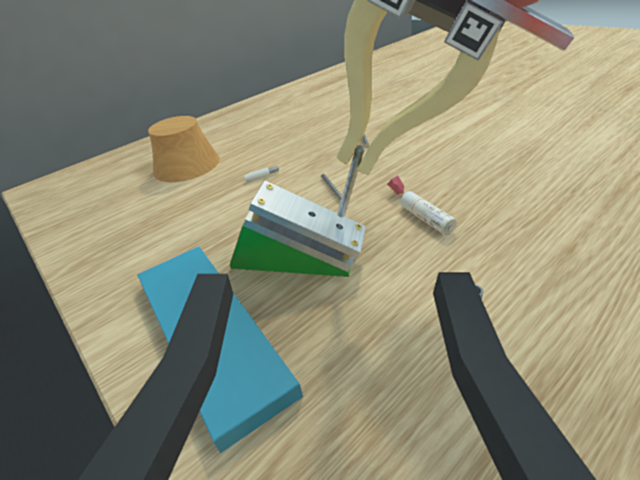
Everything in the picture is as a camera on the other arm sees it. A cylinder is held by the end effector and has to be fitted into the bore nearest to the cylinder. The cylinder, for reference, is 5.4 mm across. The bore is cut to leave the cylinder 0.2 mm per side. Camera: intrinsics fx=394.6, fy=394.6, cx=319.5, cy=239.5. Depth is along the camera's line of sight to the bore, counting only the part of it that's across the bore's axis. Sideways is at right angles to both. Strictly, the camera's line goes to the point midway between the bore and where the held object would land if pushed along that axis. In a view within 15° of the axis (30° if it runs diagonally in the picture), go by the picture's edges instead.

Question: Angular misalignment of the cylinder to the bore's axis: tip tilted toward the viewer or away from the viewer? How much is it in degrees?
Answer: 12° away
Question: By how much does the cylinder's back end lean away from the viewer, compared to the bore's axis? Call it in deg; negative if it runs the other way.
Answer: -12
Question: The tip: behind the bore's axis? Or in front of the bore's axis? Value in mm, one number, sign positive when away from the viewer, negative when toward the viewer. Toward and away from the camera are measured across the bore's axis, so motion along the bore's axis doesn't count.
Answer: 3
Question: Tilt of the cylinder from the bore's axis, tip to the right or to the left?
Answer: right
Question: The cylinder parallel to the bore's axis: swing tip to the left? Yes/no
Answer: yes
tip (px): x=340, y=214
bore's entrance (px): x=339, y=226
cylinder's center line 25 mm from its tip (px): x=348, y=188
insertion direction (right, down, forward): [-0.35, 0.66, 0.66]
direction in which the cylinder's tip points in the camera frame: [-0.15, 0.60, 0.79]
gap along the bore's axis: 7 mm
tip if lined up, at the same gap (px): x=343, y=219
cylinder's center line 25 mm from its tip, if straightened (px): x=356, y=187
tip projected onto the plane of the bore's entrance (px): x=337, y=221
